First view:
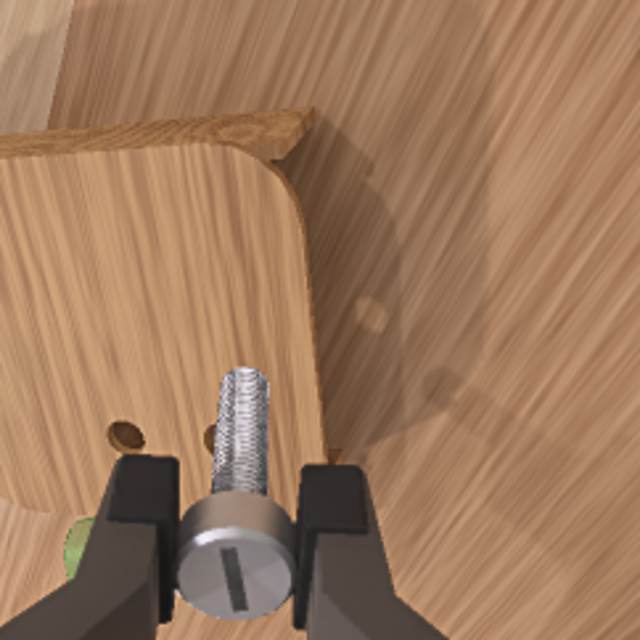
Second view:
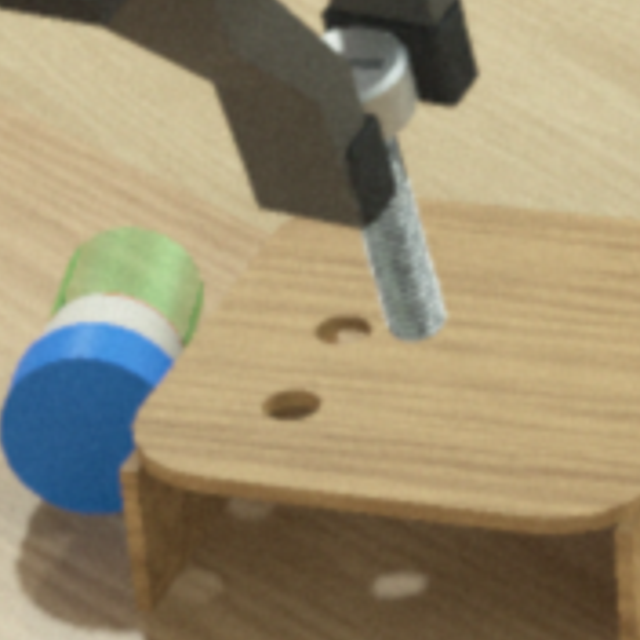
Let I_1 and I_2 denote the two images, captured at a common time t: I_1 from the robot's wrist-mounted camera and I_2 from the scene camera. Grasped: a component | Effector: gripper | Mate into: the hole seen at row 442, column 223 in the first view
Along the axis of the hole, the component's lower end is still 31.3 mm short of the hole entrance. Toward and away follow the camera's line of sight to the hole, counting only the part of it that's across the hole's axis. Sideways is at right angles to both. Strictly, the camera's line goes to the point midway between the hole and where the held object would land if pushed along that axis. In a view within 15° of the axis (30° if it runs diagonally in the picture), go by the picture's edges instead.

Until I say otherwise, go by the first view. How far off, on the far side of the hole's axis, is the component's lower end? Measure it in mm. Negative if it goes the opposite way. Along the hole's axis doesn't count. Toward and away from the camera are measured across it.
-37.9
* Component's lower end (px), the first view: (244, 387)
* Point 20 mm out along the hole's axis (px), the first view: (197, 486)
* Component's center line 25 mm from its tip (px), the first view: (240, 460)
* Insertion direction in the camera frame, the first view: [0.31, -0.61, 0.73]
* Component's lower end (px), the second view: (417, 323)
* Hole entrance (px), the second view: (291, 405)
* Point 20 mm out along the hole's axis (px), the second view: (281, 306)
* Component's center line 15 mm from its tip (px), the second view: (398, 256)
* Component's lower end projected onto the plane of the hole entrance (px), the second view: (429, 484)
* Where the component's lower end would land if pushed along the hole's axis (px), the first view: (284, 320)

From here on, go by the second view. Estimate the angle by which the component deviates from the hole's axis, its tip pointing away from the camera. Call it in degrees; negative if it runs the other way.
13

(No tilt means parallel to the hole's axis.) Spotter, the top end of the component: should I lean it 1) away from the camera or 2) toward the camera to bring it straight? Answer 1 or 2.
1
